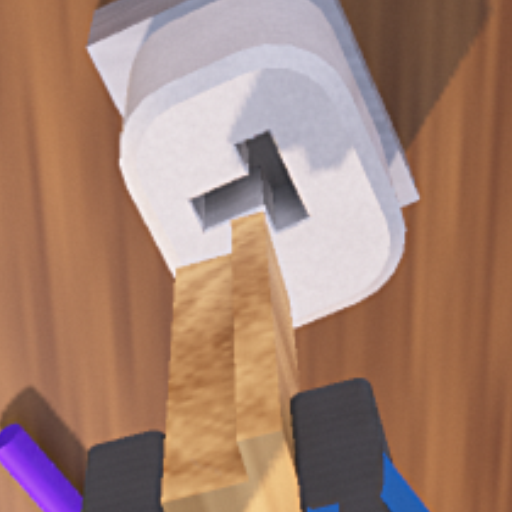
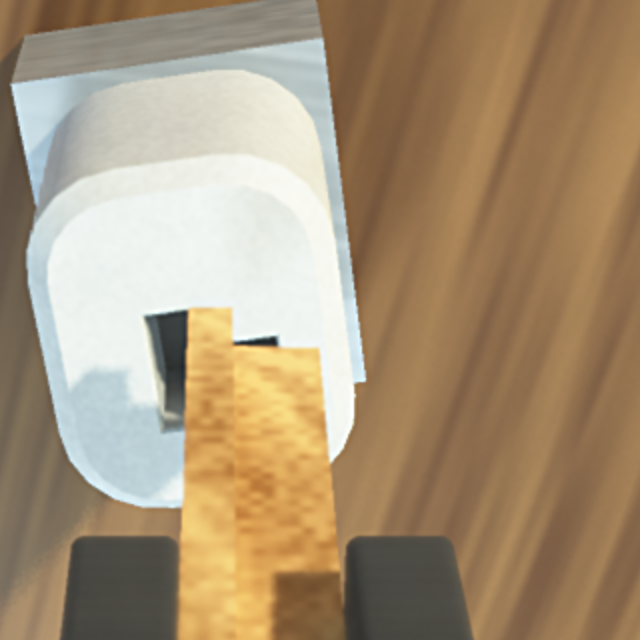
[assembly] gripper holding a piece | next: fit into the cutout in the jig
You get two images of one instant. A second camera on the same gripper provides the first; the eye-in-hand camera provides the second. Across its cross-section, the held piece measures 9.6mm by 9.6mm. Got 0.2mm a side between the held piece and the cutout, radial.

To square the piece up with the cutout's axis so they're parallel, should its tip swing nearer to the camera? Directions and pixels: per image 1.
Yes
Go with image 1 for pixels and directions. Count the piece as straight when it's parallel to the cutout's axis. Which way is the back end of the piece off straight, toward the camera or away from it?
Toward the camera, by 3°.
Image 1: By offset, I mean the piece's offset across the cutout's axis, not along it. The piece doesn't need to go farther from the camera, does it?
No, it doesn't.
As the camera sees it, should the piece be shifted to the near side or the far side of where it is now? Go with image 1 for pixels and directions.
the near side
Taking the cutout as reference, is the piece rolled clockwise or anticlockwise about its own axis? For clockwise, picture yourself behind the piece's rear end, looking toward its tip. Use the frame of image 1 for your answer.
Clockwise
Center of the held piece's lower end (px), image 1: (228, 269)
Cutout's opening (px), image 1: (243, 195)
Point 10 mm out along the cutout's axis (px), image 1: (246, 236)
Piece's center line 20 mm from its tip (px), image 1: (230, 359)
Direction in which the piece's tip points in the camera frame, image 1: [0.01, -0.42, 0.91]
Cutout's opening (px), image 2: (216, 366)
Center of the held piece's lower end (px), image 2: (254, 365)
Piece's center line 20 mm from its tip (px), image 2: (258, 512)
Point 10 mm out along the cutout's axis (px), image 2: (216, 424)
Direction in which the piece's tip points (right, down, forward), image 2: [0.01, -0.52, 0.85]
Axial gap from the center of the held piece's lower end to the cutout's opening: 7.8 mm
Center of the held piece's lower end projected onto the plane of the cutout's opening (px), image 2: (252, 322)
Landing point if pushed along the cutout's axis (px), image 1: (227, 236)
